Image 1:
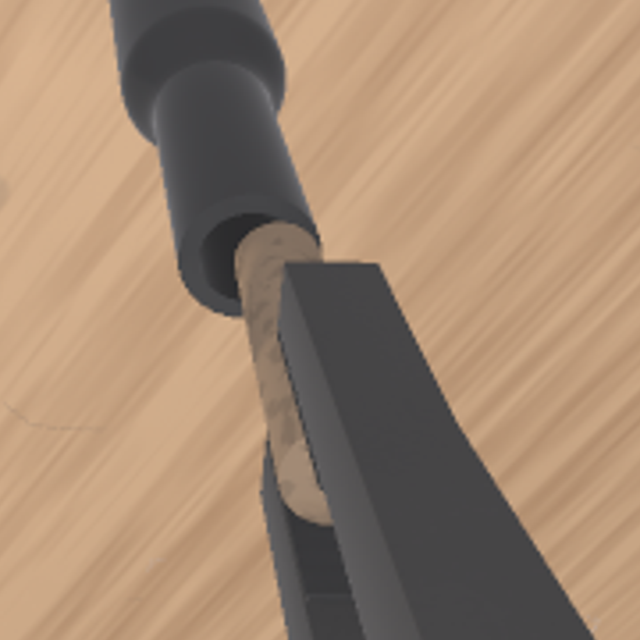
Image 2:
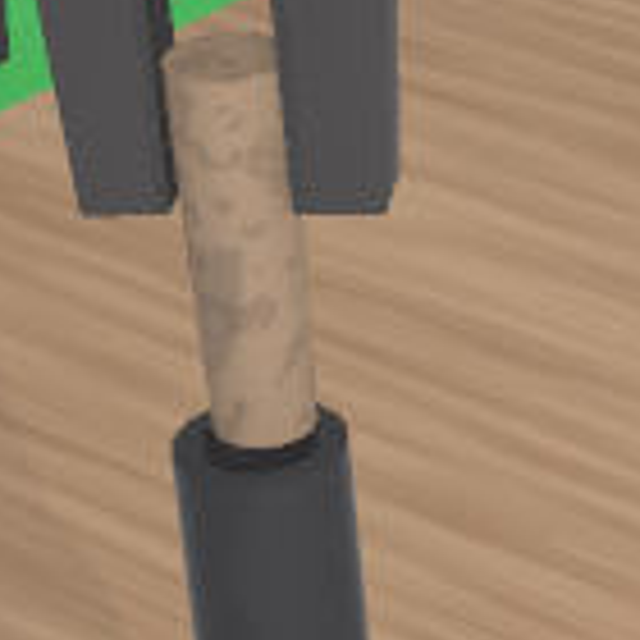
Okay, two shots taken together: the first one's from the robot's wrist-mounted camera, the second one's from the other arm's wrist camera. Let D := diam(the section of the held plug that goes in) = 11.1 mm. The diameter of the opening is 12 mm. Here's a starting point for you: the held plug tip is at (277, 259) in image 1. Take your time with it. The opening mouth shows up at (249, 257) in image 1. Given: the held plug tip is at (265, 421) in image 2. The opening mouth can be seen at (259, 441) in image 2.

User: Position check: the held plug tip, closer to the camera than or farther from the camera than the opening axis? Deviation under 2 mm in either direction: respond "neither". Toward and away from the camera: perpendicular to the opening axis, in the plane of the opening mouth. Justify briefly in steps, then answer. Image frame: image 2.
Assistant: Image 2: tip at (265, 421), opening at (259, 441)
Image 1: tip at (277, 259), opening at (249, 257)
Let g be the gap along the axis, d the offset away from image 2's camera, and s the offset to the right in image 2
s ≈ 0.7 mm
In image 2 it looks 1.8 mm out along the axis: 0.87 g + 0.49 d = 1.8
In image 1 it looks 3.0 mm across the axis (right is positive): 1.0 d - 0.06 s = 3.0
Solving: g = 0.4 mm, d = 3.0 mm
Final answer: farther
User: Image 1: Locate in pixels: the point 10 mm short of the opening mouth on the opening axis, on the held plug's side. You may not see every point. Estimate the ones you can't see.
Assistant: (262, 304)
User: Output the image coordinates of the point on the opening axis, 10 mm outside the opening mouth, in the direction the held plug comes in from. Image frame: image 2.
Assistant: (248, 347)
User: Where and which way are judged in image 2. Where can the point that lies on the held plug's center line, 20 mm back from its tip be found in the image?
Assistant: (244, 233)
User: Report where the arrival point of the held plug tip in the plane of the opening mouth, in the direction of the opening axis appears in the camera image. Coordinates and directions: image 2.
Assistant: (265, 424)
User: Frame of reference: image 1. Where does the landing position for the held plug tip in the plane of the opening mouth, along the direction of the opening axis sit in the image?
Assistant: (276, 258)
